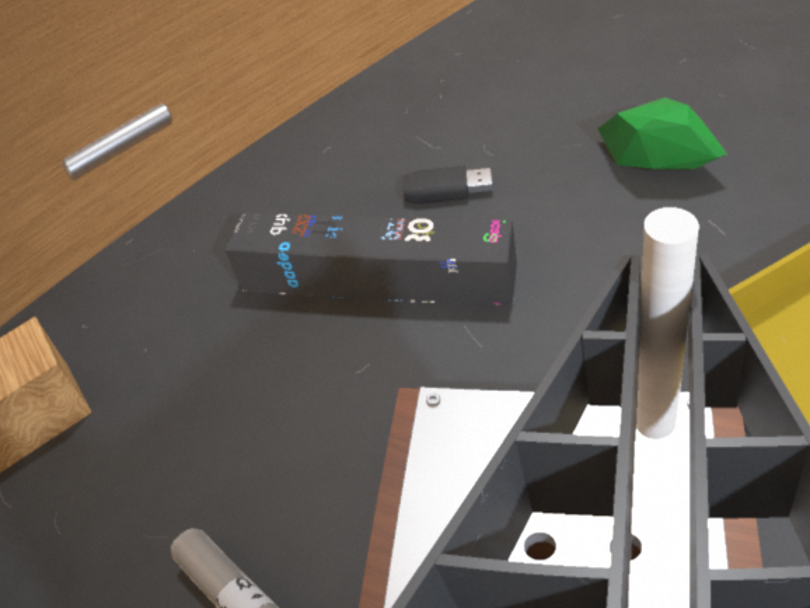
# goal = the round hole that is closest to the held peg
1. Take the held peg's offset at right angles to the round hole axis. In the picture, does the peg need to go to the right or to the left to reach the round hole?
It needs to go to the left.

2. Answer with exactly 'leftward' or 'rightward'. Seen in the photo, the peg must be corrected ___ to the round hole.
leftward

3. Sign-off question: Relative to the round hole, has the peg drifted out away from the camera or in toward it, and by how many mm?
In toward the camera, 2.4 mm

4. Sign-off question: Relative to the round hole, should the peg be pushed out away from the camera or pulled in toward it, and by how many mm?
Out away from the camera, 2.4 mm

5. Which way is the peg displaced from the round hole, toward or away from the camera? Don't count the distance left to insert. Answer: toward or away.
toward
